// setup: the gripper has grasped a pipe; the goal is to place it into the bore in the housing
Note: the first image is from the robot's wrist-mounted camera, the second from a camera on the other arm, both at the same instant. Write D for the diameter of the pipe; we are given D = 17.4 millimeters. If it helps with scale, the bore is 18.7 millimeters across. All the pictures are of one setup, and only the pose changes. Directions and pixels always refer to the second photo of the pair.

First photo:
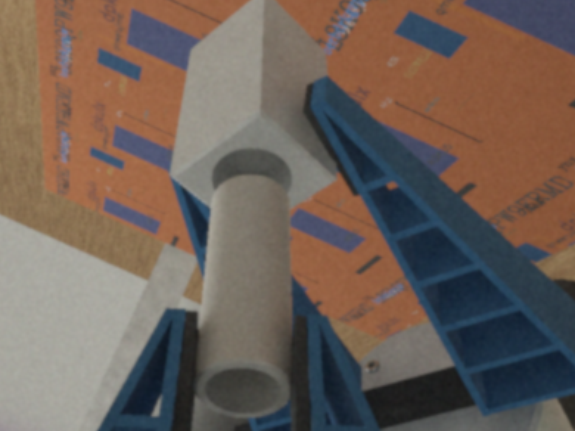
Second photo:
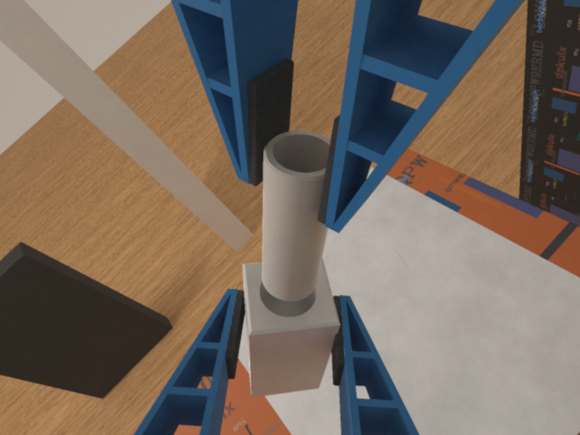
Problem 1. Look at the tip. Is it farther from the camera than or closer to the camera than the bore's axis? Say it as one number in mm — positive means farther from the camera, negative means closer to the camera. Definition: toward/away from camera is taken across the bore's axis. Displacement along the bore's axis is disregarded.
0.0

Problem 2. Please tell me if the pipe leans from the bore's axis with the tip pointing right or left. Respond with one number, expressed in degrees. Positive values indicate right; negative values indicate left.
0.0
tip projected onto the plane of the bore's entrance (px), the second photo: [288, 291]
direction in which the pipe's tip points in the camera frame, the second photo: [-0.05, 0.67, 0.74]

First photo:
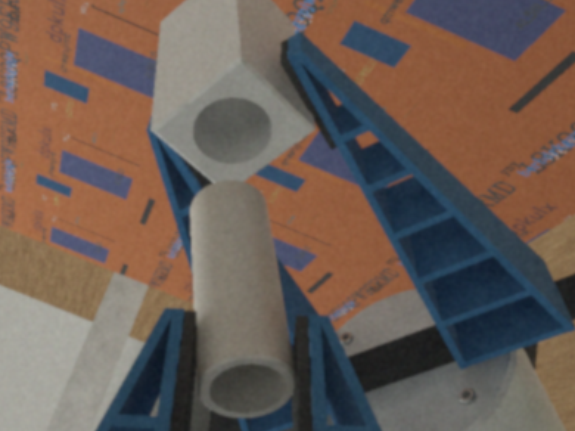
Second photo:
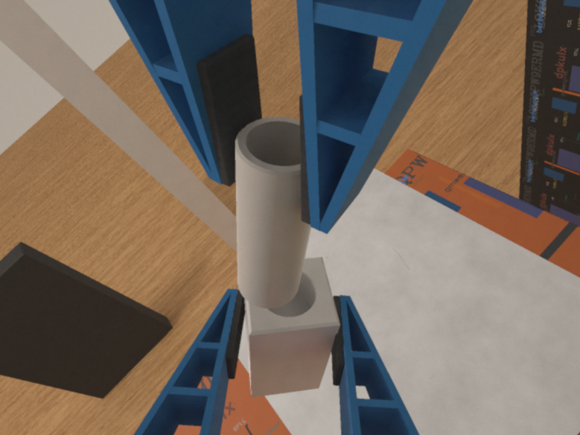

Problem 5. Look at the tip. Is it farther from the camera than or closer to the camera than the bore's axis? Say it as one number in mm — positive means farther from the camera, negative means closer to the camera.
-7.8

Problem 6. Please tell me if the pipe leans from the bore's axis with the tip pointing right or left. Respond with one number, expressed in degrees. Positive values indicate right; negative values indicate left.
-1.8
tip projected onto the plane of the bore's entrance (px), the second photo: [267, 311]
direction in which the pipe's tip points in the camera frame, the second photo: [-0.08, 0.65, 0.75]

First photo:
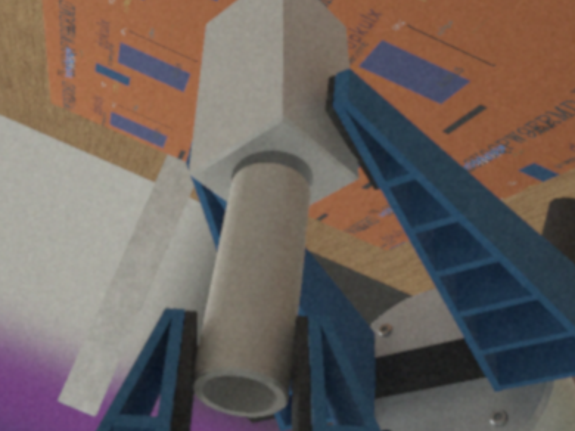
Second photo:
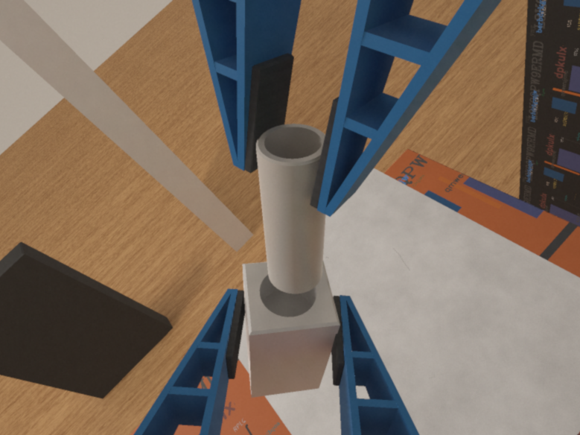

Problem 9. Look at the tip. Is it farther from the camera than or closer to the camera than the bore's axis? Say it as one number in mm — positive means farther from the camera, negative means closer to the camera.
3.5

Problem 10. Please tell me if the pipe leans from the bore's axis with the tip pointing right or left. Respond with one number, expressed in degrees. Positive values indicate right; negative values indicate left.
5.0
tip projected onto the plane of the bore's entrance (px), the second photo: [293, 282]
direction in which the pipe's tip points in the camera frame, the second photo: [0.03, 0.71, 0.70]

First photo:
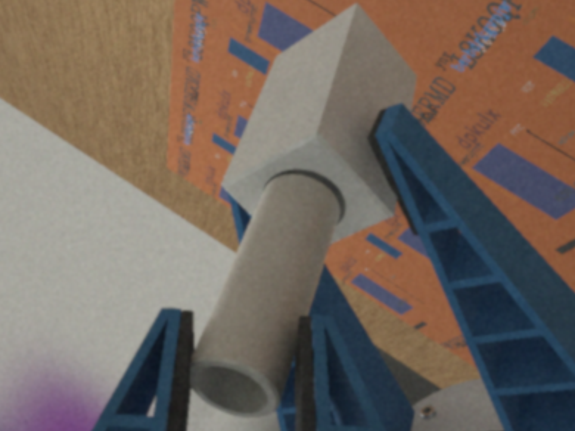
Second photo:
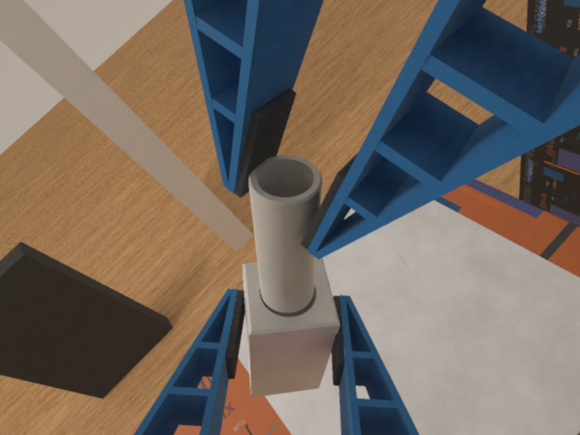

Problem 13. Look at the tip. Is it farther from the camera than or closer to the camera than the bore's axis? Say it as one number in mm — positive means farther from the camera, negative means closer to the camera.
0.2

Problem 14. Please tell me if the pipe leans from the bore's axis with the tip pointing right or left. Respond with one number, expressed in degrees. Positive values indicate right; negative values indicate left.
3.7
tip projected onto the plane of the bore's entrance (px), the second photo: [287, 290]
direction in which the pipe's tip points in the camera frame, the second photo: [0.01, 0.67, 0.74]

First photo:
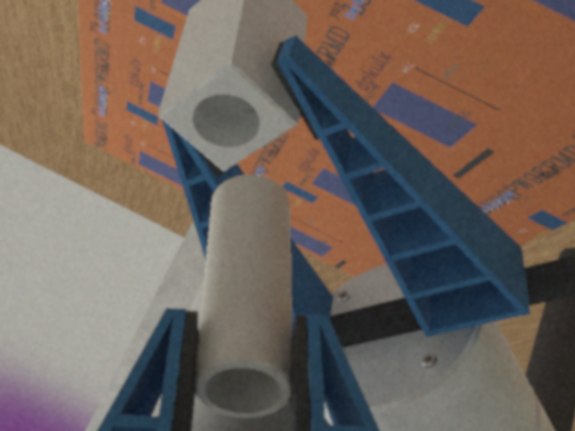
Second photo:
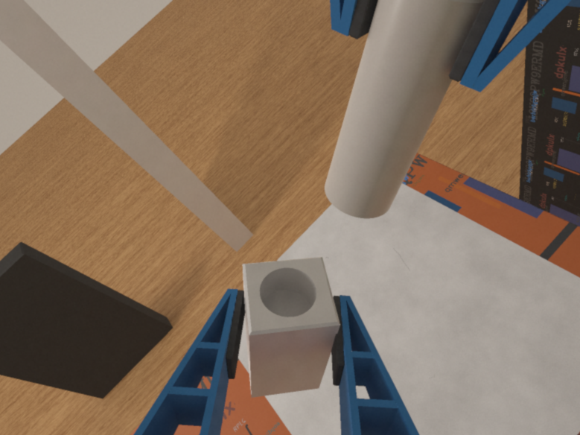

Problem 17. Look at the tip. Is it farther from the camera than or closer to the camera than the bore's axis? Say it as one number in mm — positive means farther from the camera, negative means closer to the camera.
6.1

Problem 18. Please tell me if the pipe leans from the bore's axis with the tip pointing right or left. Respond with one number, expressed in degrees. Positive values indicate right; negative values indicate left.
-4.7
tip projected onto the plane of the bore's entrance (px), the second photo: [333, 284]
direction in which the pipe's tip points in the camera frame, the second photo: [-0.14, 0.66, 0.74]
